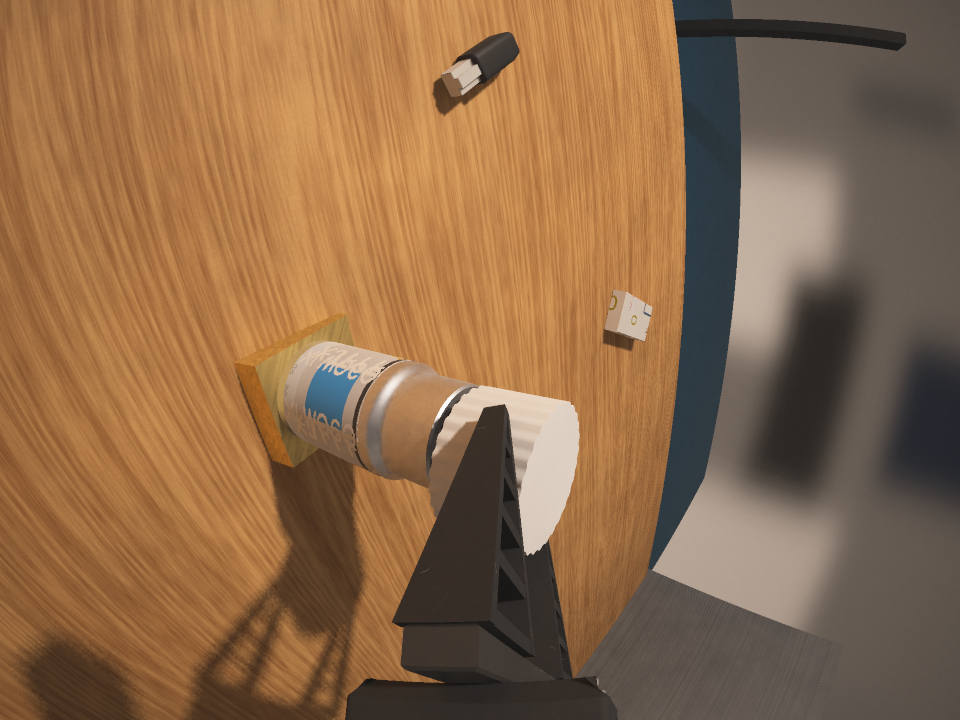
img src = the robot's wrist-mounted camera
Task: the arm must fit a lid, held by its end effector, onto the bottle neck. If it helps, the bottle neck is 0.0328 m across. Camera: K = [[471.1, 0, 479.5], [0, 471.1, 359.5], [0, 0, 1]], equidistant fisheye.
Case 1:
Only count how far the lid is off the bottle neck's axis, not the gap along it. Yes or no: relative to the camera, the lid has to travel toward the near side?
No

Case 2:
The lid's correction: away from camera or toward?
Away from the camera.

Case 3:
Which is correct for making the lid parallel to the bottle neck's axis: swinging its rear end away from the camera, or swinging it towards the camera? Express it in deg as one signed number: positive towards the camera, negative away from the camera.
+1

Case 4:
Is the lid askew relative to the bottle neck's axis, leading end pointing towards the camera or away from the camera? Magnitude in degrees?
Towards, 1 degree

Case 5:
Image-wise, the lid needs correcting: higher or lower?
Higher

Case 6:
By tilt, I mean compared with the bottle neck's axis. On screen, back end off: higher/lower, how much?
Higher, 3°
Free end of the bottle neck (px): (464, 440)
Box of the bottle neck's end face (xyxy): [429, 387, 493, 493]
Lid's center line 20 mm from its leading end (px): (539, 476)
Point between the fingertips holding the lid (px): (516, 461)
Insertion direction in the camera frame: [-0.84, -0.18, 0.52]
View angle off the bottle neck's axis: 60 degrees
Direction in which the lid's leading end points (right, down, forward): [-0.86, -0.14, 0.49]
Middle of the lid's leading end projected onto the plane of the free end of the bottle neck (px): (456, 452)
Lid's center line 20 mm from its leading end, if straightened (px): (537, 479)
